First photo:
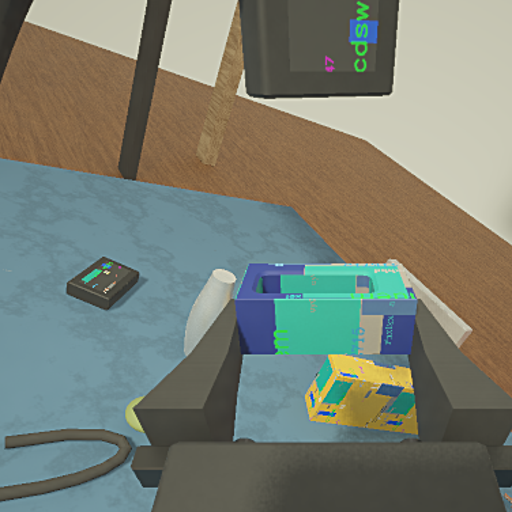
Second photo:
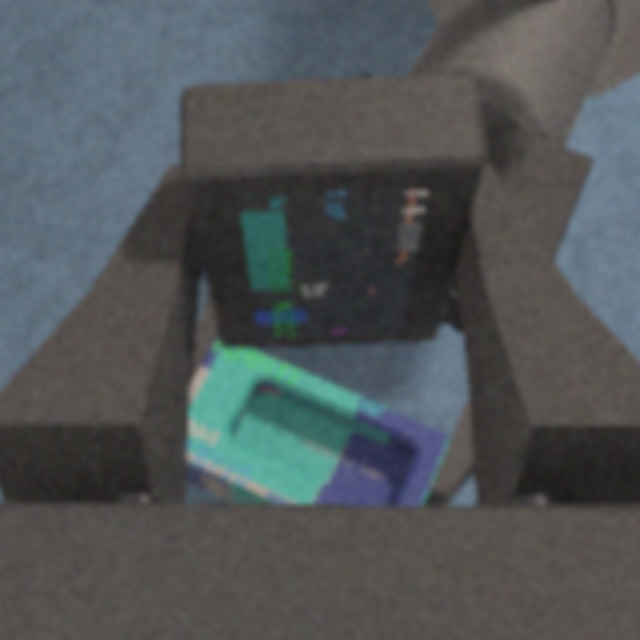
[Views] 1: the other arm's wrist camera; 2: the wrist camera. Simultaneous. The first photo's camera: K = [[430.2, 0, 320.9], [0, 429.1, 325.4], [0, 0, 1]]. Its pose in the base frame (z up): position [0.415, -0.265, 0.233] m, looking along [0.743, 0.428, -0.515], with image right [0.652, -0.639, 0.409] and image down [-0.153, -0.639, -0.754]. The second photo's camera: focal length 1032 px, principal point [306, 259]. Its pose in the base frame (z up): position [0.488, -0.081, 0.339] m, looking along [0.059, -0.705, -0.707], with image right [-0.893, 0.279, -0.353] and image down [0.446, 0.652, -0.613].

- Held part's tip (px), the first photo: [321, 96]
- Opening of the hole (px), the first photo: [315, 281]
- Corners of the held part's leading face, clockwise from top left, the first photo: [248, 96], [366, 94], [390, 95], [265, 99]
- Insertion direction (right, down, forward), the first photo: [0.00, 0.86, 0.51]
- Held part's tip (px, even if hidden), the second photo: [327, 310]
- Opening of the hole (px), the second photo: [321, 441]
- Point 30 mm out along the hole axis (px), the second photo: [322, 389]
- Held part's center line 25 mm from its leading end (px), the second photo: [329, 233]
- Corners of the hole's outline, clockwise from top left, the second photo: [257, 374], [419, 446], [390, 512], [224, 436]
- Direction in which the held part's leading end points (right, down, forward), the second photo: [0.01, 0.45, 0.89]
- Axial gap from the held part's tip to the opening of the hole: 50.0 mm
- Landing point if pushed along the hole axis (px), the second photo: [325, 412]
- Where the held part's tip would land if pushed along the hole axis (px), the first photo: [321, 289]

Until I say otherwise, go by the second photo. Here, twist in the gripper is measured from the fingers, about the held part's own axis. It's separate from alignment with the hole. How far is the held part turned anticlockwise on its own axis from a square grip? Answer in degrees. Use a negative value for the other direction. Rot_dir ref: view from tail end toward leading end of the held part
+3

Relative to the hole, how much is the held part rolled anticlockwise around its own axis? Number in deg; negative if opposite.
+27

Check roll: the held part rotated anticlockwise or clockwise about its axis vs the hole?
Anticlockwise

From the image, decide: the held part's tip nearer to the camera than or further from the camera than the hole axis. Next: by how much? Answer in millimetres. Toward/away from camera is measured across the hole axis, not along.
5.8 mm further

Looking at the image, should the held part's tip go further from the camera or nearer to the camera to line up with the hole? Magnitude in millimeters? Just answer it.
5.8 mm nearer

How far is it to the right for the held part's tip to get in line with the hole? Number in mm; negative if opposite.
-0.6

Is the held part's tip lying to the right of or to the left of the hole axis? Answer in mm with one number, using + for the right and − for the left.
+0.6
